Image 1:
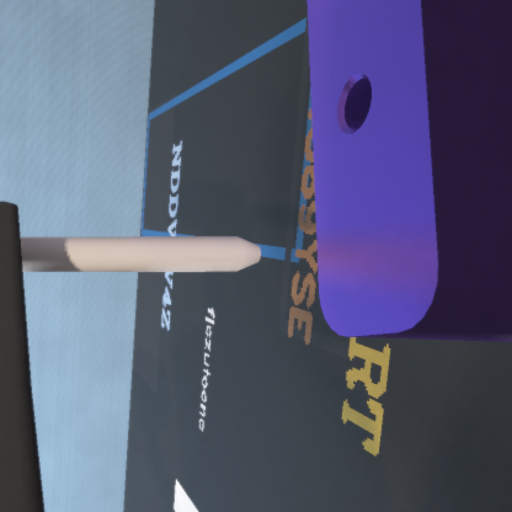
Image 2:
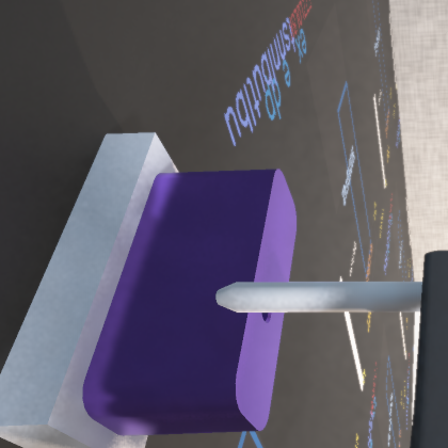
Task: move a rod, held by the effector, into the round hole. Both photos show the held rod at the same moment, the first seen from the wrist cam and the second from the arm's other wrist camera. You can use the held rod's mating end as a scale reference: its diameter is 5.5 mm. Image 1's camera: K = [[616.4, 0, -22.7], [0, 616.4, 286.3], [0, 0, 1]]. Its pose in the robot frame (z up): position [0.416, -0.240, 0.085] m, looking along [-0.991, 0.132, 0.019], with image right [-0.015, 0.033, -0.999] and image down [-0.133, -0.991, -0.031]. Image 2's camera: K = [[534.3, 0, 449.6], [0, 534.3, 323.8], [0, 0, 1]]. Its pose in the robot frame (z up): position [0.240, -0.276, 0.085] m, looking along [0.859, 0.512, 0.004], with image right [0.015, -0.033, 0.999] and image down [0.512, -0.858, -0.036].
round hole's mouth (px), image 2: (266, 308)
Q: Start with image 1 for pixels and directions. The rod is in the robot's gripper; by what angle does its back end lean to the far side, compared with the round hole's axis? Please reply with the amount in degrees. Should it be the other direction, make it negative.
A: -1
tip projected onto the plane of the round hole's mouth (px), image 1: (263, 254)
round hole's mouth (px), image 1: (353, 104)
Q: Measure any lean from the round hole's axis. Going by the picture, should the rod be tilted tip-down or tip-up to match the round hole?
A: tip-down
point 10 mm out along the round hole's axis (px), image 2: (309, 307)
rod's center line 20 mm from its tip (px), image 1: (128, 254)
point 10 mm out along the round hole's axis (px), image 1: (269, 101)
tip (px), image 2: (219, 297)
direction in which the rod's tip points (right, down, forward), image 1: [1.00, 0.00, -0.01]
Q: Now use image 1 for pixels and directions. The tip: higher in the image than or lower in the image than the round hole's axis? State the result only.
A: lower
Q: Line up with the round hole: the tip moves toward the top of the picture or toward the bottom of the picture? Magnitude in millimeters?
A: 20.3 mm up
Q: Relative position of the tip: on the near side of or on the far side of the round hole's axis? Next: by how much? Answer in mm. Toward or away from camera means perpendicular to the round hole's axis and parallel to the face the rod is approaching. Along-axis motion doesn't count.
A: 19.7 mm to the far side
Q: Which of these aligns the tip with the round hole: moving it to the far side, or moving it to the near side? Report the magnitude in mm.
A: 19.7 mm to the near side
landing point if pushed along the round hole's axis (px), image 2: (213, 297)
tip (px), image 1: (256, 253)
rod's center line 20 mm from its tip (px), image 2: (329, 296)
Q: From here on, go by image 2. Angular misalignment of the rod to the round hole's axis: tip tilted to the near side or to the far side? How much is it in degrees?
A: 1° to the far side
